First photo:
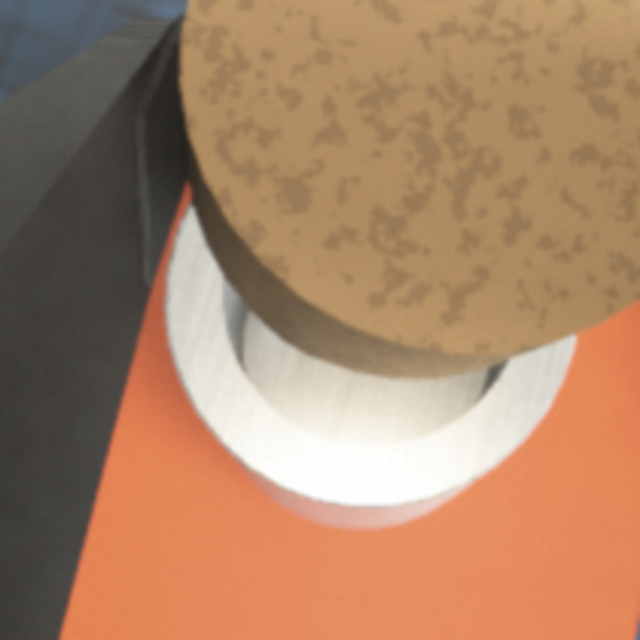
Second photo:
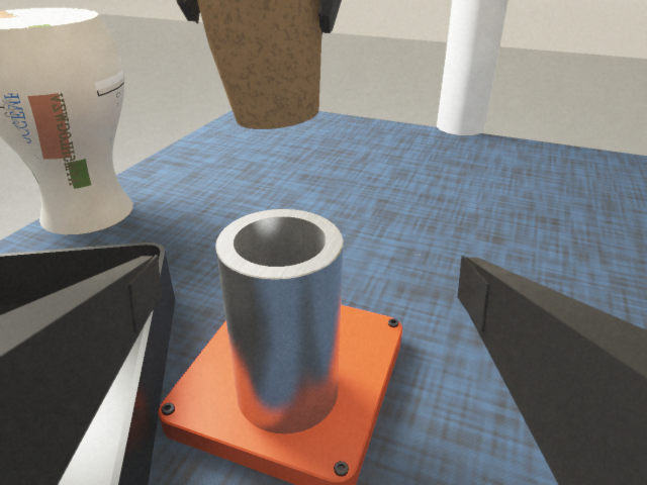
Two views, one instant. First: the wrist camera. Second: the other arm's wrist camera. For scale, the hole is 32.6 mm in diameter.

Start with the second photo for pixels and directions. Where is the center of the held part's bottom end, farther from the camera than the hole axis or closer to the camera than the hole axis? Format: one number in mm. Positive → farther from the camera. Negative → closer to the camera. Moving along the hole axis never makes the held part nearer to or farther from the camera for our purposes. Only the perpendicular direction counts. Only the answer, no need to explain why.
1

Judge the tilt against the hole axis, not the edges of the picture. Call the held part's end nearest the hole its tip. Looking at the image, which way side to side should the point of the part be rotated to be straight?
Left

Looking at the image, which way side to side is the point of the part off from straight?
Right

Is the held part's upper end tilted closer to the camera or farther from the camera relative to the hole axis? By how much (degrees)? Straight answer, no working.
Farther, 1°
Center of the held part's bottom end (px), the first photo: (372, 214)
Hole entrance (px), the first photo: (374, 290)
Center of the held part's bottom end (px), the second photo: (277, 114)
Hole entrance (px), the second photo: (279, 239)
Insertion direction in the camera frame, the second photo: [-0.01, 0.84, 0.55]
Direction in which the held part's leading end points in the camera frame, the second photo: [0.10, 0.84, 0.54]
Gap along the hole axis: 45 mm
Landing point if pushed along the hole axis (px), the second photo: (283, 238)
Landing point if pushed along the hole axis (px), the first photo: (364, 298)
